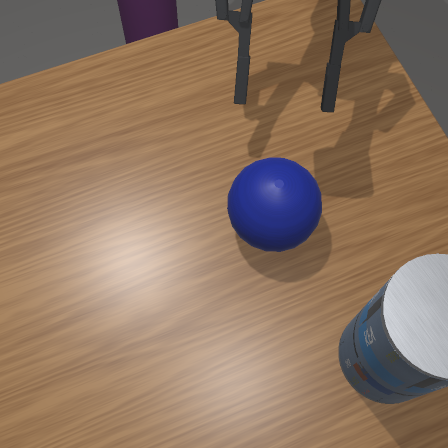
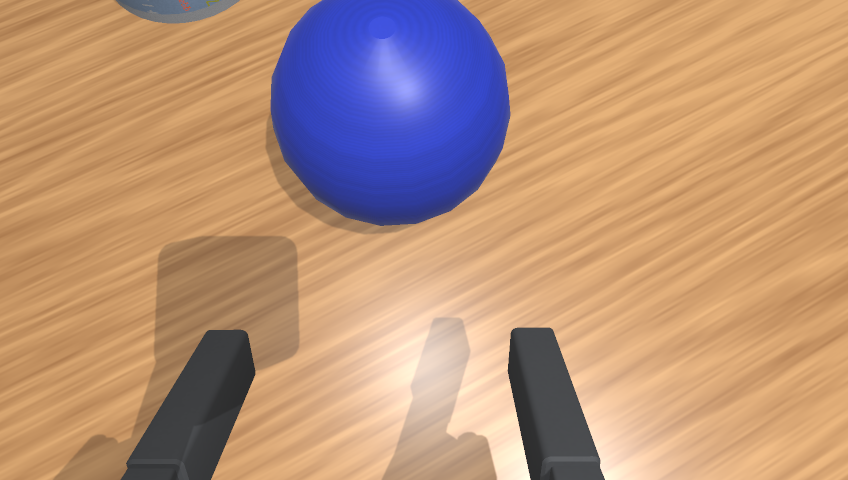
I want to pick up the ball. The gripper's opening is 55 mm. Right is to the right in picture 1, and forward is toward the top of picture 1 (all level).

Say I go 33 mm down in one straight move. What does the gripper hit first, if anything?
Nothing
